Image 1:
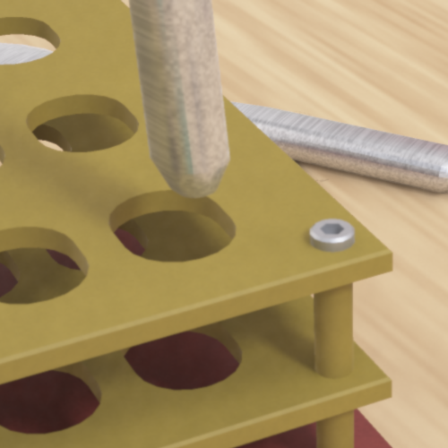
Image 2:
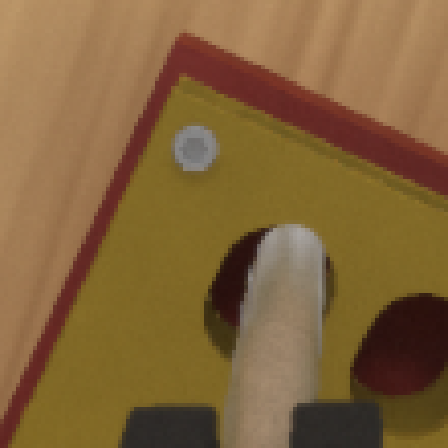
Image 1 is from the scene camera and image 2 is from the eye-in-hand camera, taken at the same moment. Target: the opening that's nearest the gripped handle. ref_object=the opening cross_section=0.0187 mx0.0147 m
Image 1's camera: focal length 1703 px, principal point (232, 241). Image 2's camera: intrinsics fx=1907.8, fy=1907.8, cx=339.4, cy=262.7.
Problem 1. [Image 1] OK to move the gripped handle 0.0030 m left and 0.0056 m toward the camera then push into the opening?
Not yet. That move goes the wrong way. Tilt the gripped handle's rear end 3.3 degrees right and 6.1 degrees toward the camera, pivoting on its leading end. Turn it 6.0 degrees clockwise, as seen from its rear end. Shift the gripped handle 0.0030 m left and 0.0056 m away from the camera. Then guide it straight in.
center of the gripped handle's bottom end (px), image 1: (193, 187)
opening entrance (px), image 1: (171, 224)
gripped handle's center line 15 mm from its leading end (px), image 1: (178, 70)
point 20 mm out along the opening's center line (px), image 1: (161, 82)
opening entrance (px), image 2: (269, 300)
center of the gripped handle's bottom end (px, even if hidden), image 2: (286, 263)
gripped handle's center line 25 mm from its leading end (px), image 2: (279, 329)
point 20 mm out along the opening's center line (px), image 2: (269, 333)
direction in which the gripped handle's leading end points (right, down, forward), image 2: [0.00, -0.28, 0.96]
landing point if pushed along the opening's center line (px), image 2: (285, 251)
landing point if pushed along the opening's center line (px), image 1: (197, 245)
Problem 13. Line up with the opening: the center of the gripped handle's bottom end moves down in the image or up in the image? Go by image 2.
down
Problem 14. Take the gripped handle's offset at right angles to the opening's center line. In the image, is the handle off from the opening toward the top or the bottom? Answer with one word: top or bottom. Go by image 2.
top
